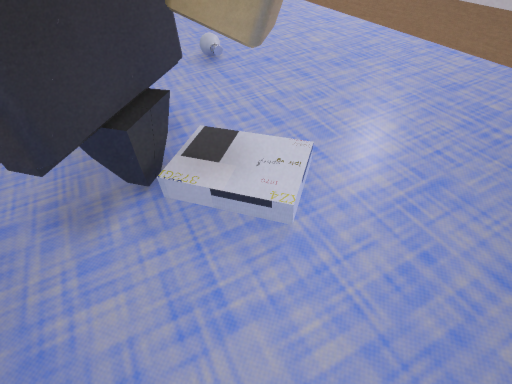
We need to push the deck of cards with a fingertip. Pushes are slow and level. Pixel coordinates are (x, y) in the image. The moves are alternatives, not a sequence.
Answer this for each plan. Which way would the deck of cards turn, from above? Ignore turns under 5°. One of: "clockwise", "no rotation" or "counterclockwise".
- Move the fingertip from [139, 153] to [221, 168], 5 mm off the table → no rotation
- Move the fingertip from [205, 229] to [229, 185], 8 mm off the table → no rotation
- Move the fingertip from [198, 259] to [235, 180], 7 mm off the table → no rotation
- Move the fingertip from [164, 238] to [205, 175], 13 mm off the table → clockwise
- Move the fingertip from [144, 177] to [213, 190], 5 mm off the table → counterclockwise
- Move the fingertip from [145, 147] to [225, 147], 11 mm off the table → clockwise
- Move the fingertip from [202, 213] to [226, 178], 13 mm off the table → no rotation
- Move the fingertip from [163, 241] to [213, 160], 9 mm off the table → clockwise
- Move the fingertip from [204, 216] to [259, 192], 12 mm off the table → counterclockwise
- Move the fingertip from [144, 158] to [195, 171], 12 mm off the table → counterclockwise
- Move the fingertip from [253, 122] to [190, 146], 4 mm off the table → counterclockwise
